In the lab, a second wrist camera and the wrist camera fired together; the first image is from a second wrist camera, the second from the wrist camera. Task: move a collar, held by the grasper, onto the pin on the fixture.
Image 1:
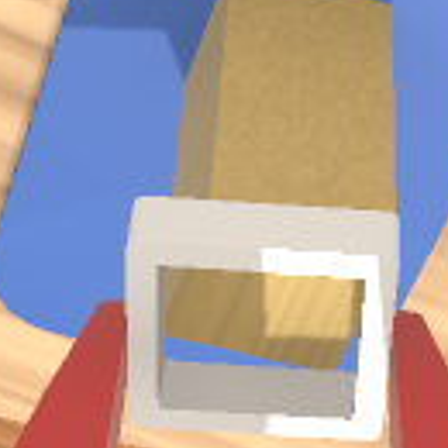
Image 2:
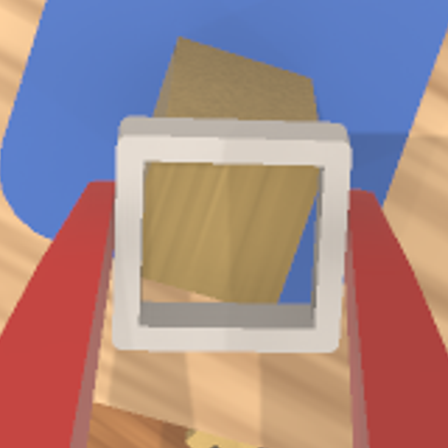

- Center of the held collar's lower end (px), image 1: (263,297)
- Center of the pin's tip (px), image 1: (274,293)
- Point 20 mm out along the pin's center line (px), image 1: (267,435)
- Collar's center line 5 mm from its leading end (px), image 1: (260,330)
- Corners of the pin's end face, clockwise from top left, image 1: (209,205), (396,252), (333,374), (157,333)
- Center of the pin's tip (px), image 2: (220,219)
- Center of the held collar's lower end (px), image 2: (229,224)
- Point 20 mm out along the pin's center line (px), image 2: (218,278)
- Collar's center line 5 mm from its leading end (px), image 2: (230,239)
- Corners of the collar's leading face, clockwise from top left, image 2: (119,115), (347,122), (334,327), (114,324)
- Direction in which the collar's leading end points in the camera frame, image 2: [-0.11, -0.29, 0.95]
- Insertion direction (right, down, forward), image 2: [-0.09, -0.25, 0.96]
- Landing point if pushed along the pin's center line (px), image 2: (229,221)
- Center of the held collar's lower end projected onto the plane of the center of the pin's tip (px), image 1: (263,291)

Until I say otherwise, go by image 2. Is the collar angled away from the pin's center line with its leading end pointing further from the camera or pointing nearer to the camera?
Nearer

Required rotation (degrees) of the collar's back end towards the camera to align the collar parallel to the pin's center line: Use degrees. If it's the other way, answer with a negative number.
2

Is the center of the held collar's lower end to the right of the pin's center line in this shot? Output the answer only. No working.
Yes

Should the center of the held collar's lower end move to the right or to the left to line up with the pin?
Left

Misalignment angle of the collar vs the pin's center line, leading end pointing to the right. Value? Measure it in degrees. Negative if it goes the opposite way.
-1

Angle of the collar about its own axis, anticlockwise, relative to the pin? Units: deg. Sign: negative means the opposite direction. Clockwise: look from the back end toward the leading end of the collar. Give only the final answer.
16

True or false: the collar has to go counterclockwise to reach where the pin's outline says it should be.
False.

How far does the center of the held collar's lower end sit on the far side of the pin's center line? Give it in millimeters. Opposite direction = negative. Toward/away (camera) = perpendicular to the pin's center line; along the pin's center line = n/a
0.3
